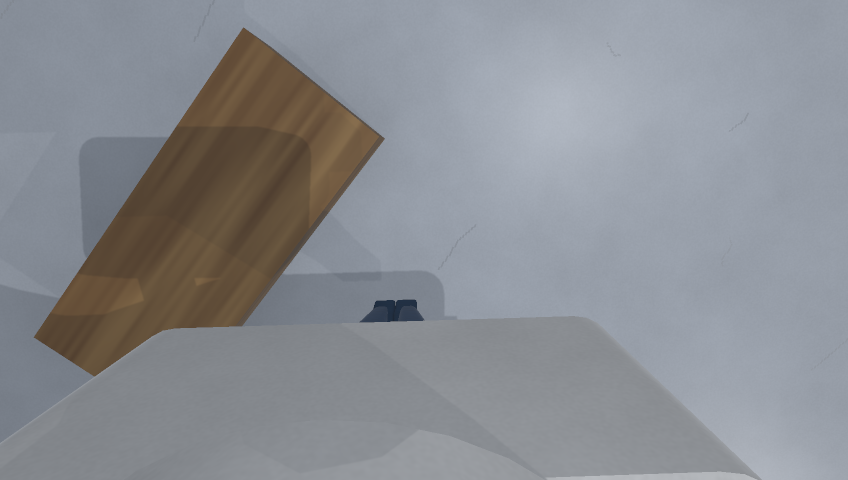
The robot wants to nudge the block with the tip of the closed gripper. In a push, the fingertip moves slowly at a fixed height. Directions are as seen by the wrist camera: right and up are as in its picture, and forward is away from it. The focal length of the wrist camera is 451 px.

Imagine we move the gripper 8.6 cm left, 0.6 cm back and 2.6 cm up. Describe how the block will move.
It slides, and turns clockwise by about 30° (seen from above).

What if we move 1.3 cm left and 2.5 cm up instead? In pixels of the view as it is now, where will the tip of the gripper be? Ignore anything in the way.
(362, 247)
